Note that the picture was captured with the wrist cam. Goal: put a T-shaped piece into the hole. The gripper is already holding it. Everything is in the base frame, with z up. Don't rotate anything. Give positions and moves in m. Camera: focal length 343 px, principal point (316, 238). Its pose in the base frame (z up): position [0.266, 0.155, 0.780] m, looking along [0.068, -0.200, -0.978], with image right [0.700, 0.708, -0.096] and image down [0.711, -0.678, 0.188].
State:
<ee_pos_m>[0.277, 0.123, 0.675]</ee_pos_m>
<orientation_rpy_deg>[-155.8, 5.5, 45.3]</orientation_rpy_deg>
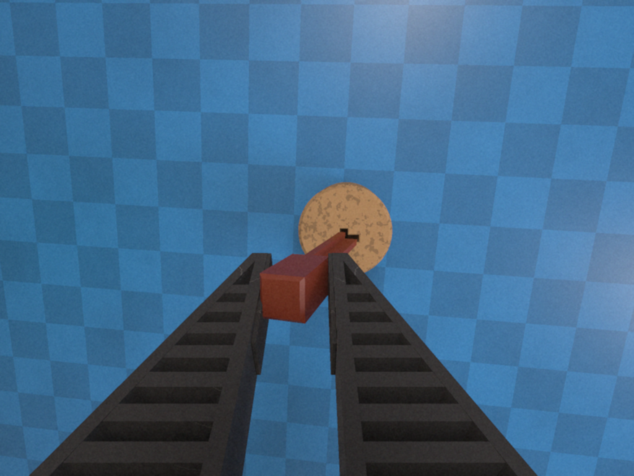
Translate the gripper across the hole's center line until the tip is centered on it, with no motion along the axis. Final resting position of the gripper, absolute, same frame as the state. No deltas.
[0.278, 0.123, 0.675]
